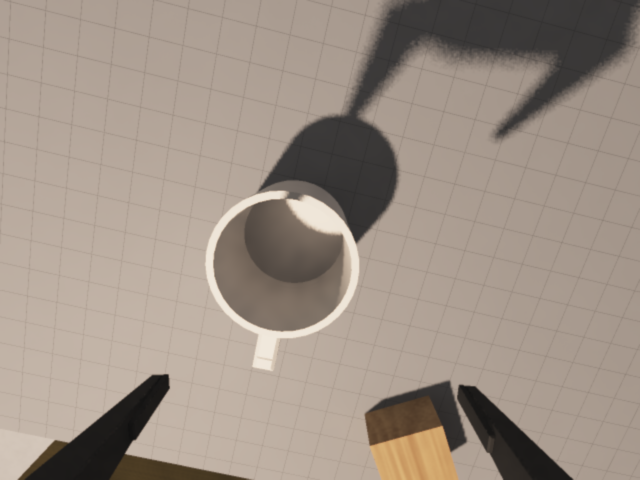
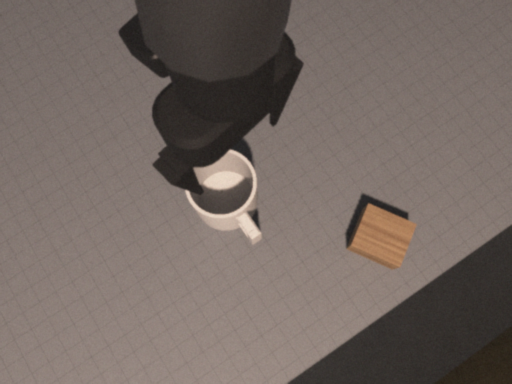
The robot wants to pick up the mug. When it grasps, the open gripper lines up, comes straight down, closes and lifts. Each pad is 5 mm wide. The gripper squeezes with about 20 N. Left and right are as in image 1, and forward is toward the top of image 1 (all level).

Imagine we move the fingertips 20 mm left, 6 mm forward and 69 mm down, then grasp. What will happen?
The fingers miss it, and close on air.

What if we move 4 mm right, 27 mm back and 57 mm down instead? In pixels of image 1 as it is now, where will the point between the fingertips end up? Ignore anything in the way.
[326, 363]

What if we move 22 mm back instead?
[314, 449]

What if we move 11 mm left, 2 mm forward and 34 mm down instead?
[288, 328]

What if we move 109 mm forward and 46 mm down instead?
[315, 28]
